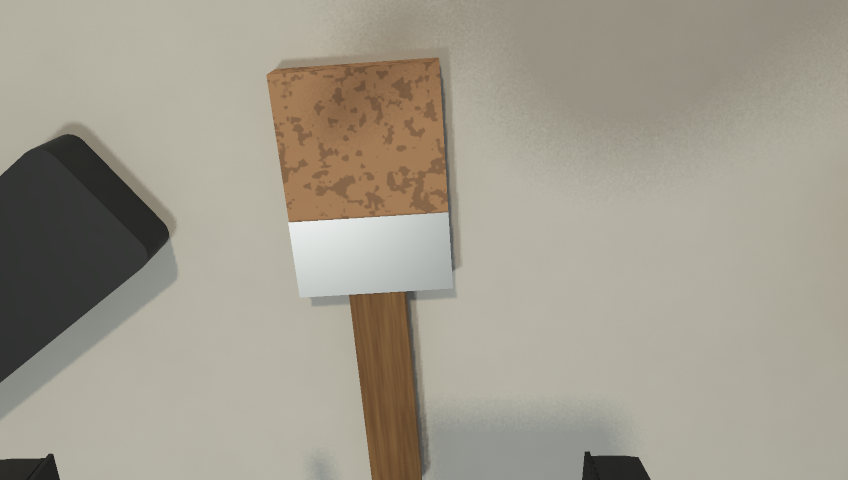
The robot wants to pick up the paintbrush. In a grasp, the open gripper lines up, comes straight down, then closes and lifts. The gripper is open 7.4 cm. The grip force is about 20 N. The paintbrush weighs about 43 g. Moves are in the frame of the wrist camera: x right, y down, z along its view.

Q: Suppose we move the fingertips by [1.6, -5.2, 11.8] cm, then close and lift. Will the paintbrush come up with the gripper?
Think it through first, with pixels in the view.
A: Open fingertips: [311, 182] and [546, 180]
Their height above the table: 0.5 cm
Way in: a finger hits the paintbrush at [306, 175].
Answer: No.
